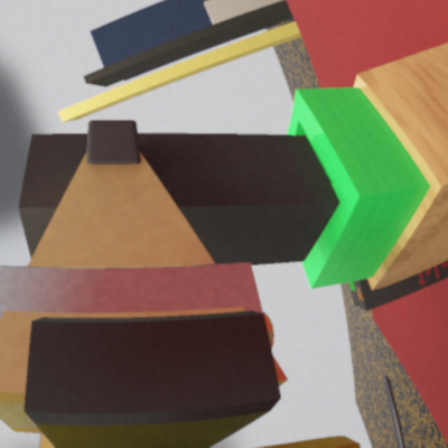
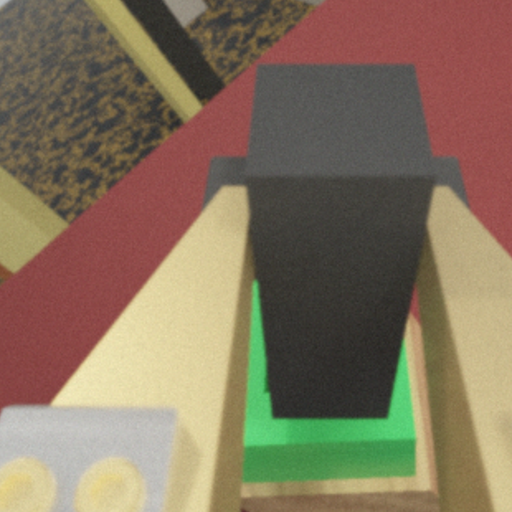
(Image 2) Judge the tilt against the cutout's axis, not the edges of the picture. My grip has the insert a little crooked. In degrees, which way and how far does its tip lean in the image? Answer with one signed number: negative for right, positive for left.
6°
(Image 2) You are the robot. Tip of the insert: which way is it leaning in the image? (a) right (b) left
b
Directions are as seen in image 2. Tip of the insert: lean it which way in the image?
Right
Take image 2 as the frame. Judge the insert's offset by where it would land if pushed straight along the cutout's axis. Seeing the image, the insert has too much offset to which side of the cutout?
The right
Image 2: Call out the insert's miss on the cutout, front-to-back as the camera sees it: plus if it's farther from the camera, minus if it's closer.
-8.6 mm
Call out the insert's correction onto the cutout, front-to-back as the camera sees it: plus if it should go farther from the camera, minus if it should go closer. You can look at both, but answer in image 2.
+8.6 mm
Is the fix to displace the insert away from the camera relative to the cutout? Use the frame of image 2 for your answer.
Yes
